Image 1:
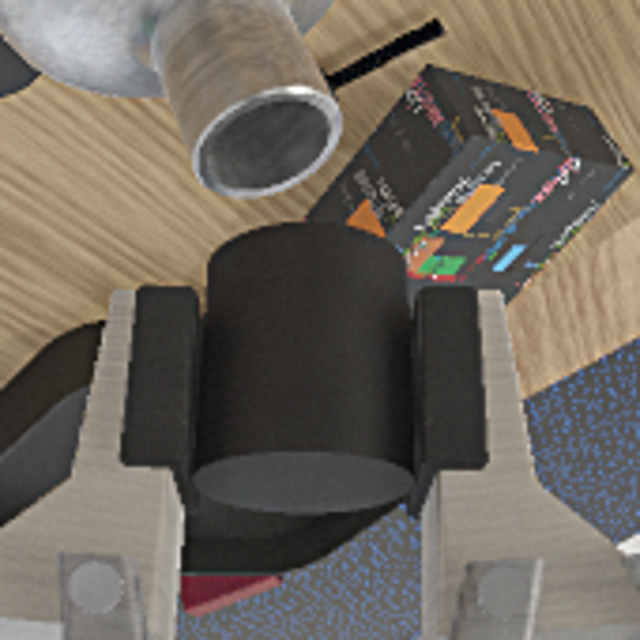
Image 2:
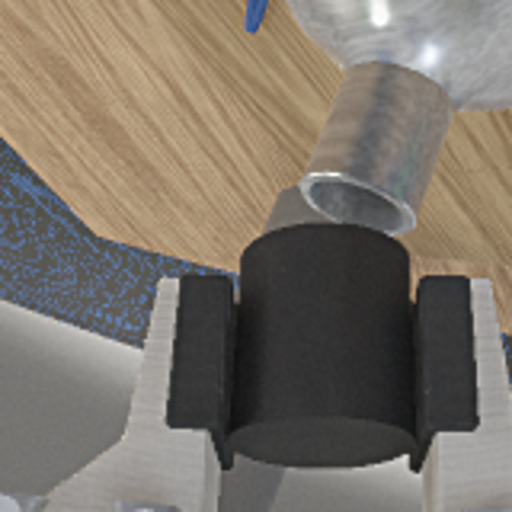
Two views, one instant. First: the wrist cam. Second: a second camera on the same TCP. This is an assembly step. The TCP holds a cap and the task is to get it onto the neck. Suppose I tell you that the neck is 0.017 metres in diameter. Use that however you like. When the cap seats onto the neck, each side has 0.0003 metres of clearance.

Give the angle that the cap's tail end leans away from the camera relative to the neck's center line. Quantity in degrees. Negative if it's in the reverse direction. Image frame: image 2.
-10

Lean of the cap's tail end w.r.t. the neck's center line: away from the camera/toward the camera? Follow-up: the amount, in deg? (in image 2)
10 deg toward

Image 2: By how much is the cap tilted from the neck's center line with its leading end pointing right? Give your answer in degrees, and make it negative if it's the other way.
-19

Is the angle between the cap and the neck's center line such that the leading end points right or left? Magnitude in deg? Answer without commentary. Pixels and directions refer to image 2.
19 deg left

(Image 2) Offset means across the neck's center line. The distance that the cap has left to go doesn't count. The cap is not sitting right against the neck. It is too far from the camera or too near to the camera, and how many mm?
Too near to the camera, by 7.3 mm.
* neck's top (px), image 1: (269, 147)
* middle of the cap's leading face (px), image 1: (307, 269)
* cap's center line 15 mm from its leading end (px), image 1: (305, 400)
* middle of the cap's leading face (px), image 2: (325, 262)
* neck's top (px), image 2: (356, 207)
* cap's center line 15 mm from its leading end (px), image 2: (323, 373)
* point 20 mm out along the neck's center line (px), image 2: (303, 338)
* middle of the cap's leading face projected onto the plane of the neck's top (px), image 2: (356, 183)
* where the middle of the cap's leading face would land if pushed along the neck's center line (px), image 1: (272, 189)
